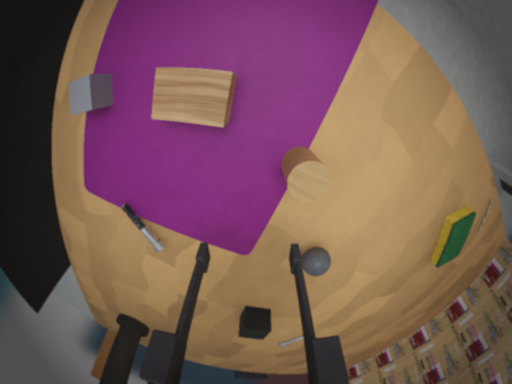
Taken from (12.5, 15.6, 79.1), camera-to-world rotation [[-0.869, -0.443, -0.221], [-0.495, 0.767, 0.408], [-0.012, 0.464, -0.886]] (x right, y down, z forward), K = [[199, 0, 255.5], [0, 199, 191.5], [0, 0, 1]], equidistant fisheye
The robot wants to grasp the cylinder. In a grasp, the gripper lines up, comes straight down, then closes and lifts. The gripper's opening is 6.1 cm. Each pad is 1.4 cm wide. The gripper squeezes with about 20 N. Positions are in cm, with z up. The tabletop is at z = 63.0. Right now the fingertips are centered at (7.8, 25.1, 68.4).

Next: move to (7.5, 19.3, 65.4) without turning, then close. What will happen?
It's held firmly, and lifts cleanly.

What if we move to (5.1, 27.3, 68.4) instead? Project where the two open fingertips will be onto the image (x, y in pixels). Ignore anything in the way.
(229, 277) and (299, 276)

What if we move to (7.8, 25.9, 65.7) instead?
(212, 234) and (281, 235)

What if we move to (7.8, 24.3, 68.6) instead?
(213, 245) and (296, 245)
